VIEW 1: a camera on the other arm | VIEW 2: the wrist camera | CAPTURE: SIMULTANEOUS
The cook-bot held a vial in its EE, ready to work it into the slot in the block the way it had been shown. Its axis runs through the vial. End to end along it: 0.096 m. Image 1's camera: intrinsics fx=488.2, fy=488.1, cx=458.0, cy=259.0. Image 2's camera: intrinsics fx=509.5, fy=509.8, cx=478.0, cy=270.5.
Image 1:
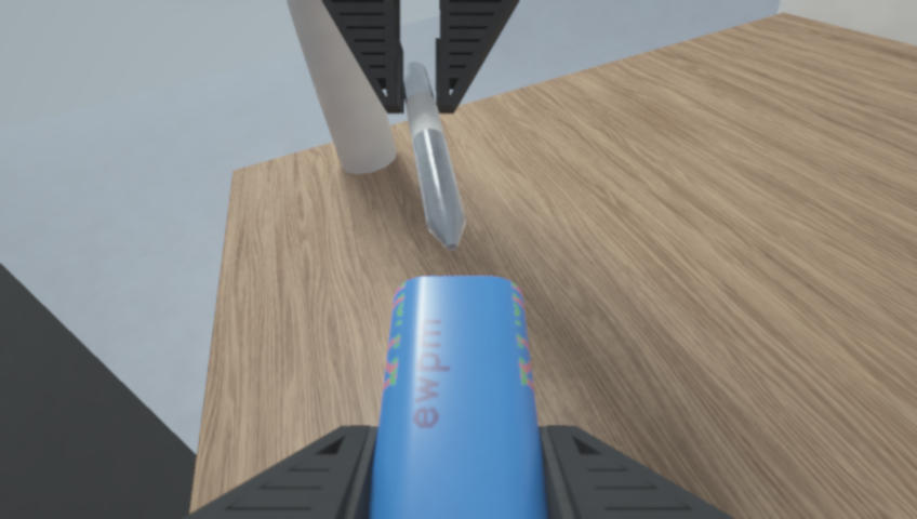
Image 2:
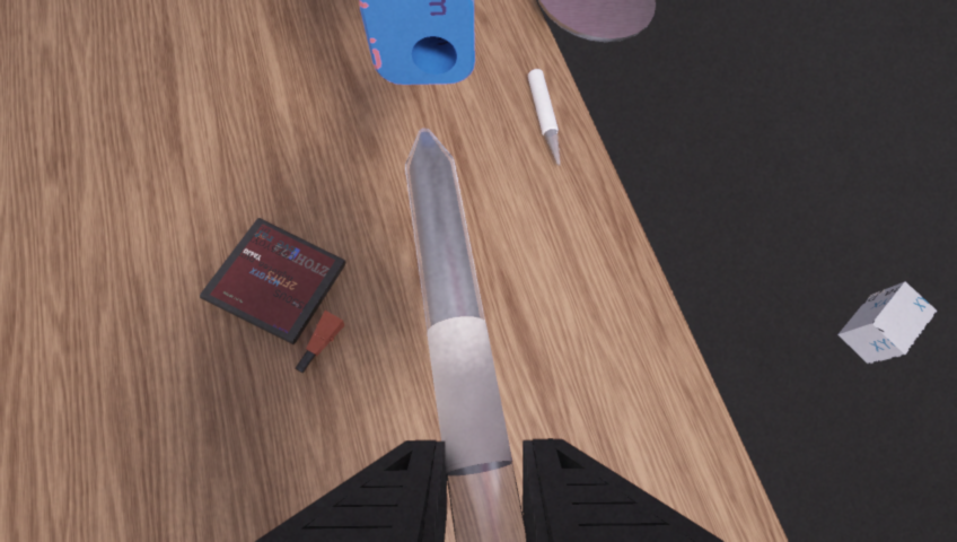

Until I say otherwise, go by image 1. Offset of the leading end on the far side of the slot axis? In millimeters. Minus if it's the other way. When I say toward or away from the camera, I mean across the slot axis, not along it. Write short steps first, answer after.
Image 1: leading end at (452, 247), slot at (445, 332)
Image 2: leading end at (424, 132), slot at (434, 56)
Let g be the gap along the axis, d the offset away from image 1's camera, and s the offset to the right in image 1
s ≈ 1.3 mm
In image 1 it looks 21.6 mm out along the axis: 0.82 g - 0.58 d = 21.6
In image 2 it looks 16.0 mm out along the axis: 0.63 g + 0.76 d + 0.12 s = 16.0
Solving: g = 25.9 mm, d = -0.6 mm
So: -0.6

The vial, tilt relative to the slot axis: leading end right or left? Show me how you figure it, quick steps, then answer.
Leading end at (452, 247)
50 mm back along its center line: (428, 140)
If it were straight, that would be at (453, 140)
The difference has a component of 24.9 px left
At about 3.06 px/mm, that's 24.9 / 3.06 = 8.1 mm
Its rear end leans asin(8.1 / 50) = 9° that way, so its leading end points right
So: Right
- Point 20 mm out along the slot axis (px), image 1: (446, 266)
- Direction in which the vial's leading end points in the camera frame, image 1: [0.16, 0.72, -0.68]
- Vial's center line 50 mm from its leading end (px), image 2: (458, 338)
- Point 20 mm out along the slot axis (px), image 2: (431, 115)
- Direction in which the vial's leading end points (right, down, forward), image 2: [-0.17, -0.87, 0.47]
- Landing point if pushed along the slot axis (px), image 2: (428, 53)
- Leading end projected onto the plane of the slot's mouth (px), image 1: (451, 330)
